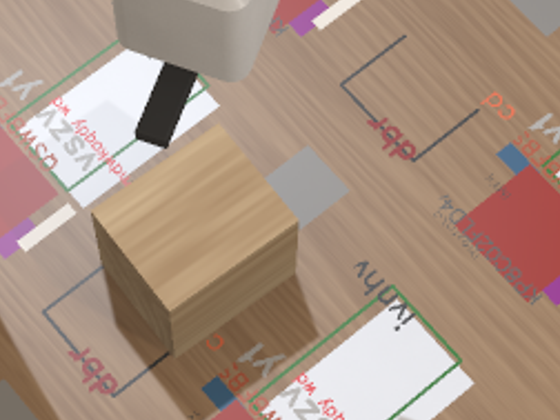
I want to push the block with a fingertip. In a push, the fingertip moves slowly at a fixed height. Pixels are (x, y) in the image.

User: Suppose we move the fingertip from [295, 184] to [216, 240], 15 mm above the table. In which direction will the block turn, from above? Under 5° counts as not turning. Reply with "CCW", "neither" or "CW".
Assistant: neither
